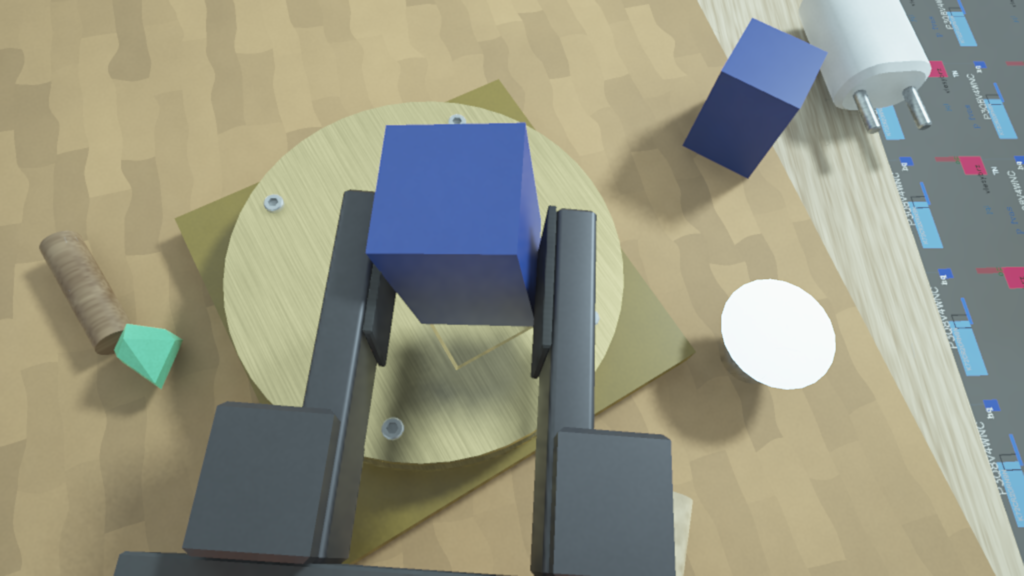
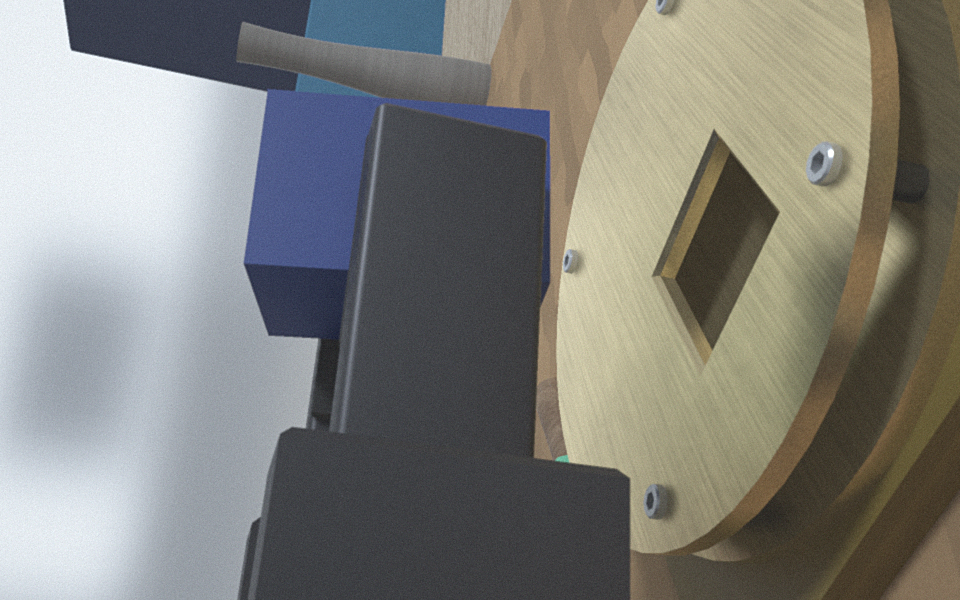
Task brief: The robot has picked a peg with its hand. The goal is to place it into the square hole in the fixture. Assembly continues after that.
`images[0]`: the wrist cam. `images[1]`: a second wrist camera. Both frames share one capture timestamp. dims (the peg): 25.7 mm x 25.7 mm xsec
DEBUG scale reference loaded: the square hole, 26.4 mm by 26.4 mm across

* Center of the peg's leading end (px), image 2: x=536, y=236
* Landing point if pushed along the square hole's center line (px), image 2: x=712, y=269
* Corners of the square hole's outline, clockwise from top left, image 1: x=410, y=283, x=494, y=241, x=543, y=317, x=457, y=365
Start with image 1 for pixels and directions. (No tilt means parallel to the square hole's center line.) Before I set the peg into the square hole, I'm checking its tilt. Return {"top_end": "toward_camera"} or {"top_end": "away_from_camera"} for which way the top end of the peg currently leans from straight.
{"top_end": "toward_camera"}
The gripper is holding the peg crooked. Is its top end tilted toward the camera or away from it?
toward
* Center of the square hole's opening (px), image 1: x=476, y=300
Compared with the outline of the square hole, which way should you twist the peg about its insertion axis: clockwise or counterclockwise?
Twist it counterclockwise.
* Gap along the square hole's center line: 28.1 mm
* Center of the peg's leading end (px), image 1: x=482, y=271
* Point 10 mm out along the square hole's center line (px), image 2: x=647, y=237
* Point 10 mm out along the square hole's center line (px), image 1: x=477, y=286
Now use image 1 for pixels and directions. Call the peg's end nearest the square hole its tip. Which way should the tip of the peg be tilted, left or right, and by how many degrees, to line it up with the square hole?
Left, 10 degrees
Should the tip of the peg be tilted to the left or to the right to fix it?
The tip should be tilted to the left.
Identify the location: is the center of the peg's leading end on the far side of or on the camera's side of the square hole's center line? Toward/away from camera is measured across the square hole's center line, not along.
Camera's side
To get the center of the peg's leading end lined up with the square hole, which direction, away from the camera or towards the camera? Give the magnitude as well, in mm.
Away, 4.1 mm
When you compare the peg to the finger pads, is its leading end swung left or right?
Right
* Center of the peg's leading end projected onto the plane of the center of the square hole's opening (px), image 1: x=479, y=315
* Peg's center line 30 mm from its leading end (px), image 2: x=326, y=222
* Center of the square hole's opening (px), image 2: x=707, y=248
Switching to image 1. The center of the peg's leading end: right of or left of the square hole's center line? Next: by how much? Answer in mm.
Right, 1.1 mm
